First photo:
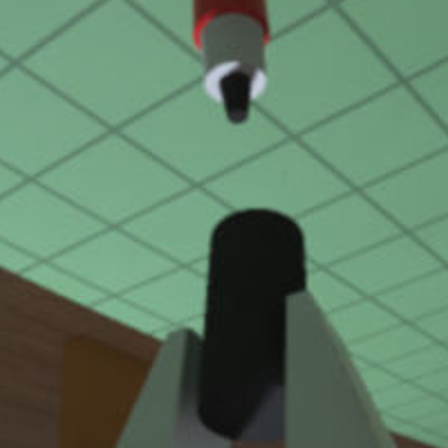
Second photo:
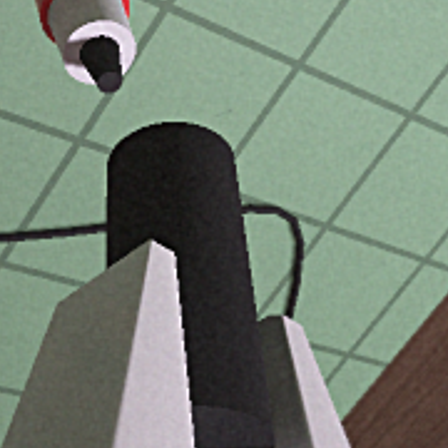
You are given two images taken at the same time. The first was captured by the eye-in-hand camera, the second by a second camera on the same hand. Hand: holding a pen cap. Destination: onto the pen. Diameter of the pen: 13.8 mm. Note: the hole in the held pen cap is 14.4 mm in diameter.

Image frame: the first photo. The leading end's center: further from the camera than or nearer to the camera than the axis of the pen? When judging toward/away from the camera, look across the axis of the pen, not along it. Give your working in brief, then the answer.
The first photo: leading end at (257, 241), pen at (237, 117)
The second photo: leading end at (171, 165), pen at (110, 82)
Let g be the gap along the axis, d the offset away from the first photo's camera, and s the offset to the right in the first photo
s ≈ 1.9 mm
In the first photo it looks 22.5 mm out along the axis: 0.77 g + 0.64 d - 0.01 s = 22.5
In the second photo it looks 4.0 mm across the axis (right is positive): 0.99 d - 0.15 s = 4.0
Solving: g = 25.6 mm, d = 4.3 mm
Answer: further
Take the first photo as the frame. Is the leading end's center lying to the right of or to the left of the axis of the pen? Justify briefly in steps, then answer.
Leading end at (257, 241), pen at (237, 117)
Gap along the axis ≈ 25.7 mm
Pushed straight on, it lands at (248, 130)
Its miss has a component of 9.5 px to the right
Scale that way ≈ 5.08 px/mm
Offset = 9.5 / 5.08 = 1.9 mm
Answer: right
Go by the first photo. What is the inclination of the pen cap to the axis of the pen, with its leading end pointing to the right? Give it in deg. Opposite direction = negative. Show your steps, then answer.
Leading end at (257, 241)
30 mm back along its center line: (255, 379)
If it were straight, that would be at (270, 399)
The difference has a component of 12.9 px to the left
At about 6.39 px/mm, that's 12.9 / 6.39 = 2.0 mm
Its rear end leans asin(2.0 / 30) = 4° that way, so its leading end points to the right
Answer: 4
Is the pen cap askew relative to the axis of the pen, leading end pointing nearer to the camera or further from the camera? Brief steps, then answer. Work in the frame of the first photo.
If it were straight, the pen cap would be seen about 60° from end-on
It's seen about 45° from end-on
Its rear end leans 60 - 45 = 15° nearer to the camera, so its leading end points further from the camera
Answer: further
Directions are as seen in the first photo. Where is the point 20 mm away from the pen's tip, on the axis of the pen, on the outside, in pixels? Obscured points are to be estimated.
(244, 202)
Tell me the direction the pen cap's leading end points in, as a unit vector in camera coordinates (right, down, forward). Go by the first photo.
[0.04, -0.60, 0.80]
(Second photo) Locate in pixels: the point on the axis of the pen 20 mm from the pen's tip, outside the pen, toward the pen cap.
(138, 162)
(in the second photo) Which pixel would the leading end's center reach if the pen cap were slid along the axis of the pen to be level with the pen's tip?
(129, 61)
